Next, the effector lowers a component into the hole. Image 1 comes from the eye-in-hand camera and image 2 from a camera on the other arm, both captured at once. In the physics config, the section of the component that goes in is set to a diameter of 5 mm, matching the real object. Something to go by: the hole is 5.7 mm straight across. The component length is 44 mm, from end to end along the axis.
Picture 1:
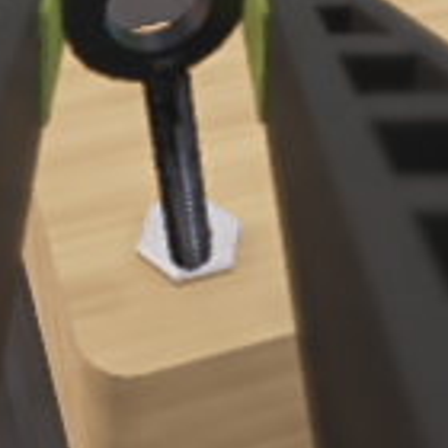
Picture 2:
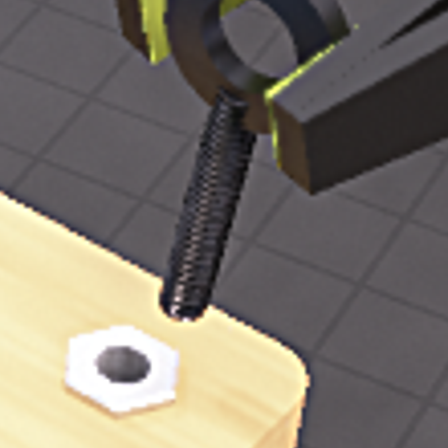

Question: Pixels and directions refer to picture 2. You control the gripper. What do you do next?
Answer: Tilt the component's top 5° to the left and 4° further from the camera, pivoting on its lower end. Move the component 4.9 mm to the left and 4.7 mm nearer to the camera. Then slide it straight in.
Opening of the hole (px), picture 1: (189, 233)
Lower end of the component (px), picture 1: (190, 253)
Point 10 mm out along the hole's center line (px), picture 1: (190, 169)
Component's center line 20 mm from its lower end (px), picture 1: (171, 115)
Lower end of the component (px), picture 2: (182, 305)
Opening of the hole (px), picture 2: (122, 364)
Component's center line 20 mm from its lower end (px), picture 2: (223, 158)
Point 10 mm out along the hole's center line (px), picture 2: (133, 288)
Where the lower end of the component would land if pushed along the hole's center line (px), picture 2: (176, 339)
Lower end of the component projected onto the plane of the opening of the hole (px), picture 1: (190, 283)

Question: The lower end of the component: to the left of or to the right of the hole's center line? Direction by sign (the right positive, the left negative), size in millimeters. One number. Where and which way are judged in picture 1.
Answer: 0.2
